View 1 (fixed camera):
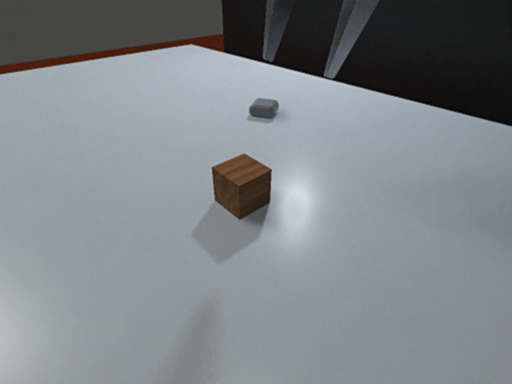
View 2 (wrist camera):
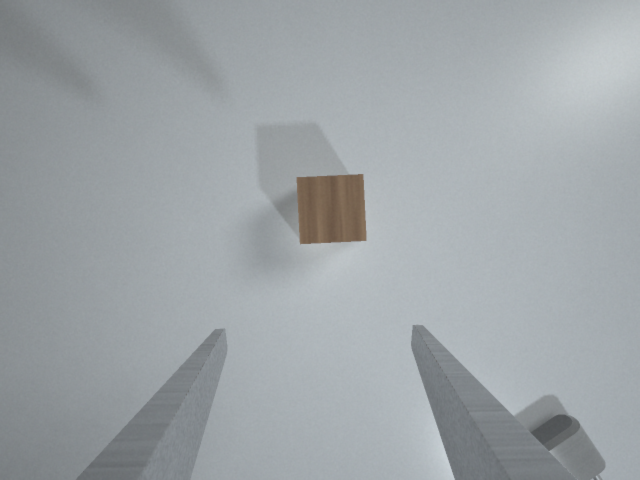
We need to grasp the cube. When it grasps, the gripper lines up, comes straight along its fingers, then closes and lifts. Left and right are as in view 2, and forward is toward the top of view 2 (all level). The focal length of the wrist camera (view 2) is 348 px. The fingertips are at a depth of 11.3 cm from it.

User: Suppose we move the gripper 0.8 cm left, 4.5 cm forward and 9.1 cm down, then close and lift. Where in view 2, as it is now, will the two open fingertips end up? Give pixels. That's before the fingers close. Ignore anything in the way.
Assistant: [253, 217] and [356, 215]

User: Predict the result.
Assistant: A finger hits the cube on the way in.

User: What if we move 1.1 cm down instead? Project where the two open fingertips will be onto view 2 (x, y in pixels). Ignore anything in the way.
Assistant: [234, 329] and [403, 326]

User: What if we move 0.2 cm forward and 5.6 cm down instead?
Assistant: [256, 300] and [380, 297]

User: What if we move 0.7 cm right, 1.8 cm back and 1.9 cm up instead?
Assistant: [236, 423] and [458, 419]

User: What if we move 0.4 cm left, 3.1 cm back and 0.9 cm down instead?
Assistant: [222, 419] and [393, 416]

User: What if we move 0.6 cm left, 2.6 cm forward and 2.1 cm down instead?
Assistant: [226, 254] and [382, 251]

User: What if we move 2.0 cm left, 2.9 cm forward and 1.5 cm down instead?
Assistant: [182, 248] and [347, 245]

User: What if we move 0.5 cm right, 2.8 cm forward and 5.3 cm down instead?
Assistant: [266, 247] and [392, 244]

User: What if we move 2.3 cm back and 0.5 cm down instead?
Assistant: [230, 404] and [407, 400]
